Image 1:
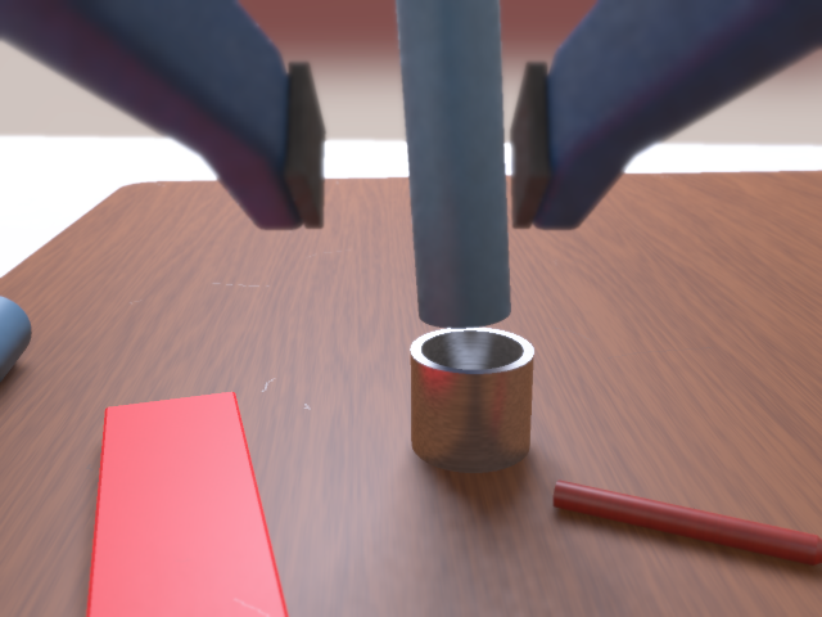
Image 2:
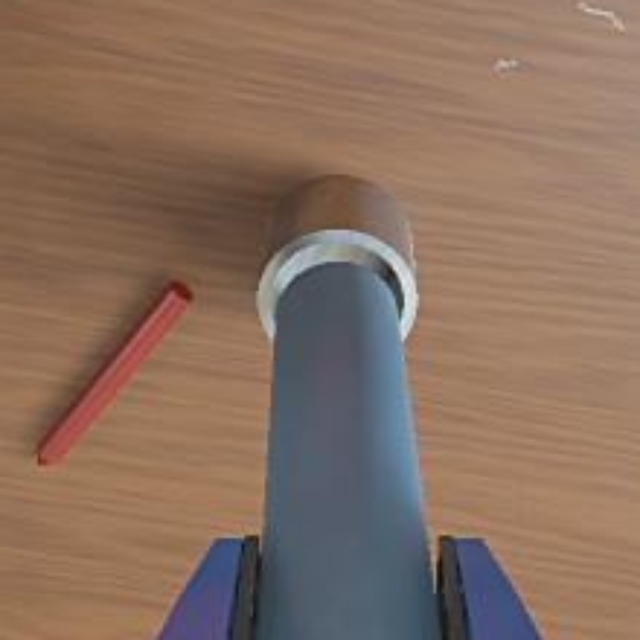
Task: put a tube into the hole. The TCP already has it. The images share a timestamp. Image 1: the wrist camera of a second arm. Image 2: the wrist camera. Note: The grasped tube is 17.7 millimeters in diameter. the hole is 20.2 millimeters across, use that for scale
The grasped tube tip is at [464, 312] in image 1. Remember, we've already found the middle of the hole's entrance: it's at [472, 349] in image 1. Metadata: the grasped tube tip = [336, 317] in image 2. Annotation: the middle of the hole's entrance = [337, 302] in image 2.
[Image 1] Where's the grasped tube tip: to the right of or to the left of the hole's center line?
Left

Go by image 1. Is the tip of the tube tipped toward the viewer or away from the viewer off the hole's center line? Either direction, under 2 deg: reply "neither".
neither

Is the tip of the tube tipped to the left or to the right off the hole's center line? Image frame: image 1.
Right

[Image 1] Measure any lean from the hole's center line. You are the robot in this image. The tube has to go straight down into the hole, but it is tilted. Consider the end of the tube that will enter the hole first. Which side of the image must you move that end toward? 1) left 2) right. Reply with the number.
1
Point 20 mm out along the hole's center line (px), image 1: [473, 250]
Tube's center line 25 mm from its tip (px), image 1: [457, 183]
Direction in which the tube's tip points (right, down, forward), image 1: [0.07, 0.94, 0.32]
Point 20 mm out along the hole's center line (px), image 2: [335, 371]
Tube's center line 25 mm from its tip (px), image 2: [339, 402]
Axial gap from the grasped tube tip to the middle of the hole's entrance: 7.7 mm
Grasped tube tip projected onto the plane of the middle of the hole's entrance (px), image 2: [337, 293]
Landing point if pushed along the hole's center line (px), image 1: [464, 349]
